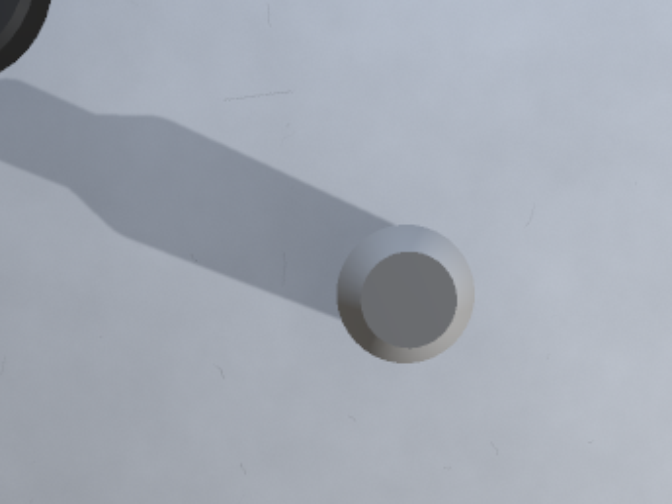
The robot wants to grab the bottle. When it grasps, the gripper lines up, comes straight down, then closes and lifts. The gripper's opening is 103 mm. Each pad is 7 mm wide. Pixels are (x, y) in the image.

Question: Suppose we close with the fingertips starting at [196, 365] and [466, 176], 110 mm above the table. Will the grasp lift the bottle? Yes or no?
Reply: No
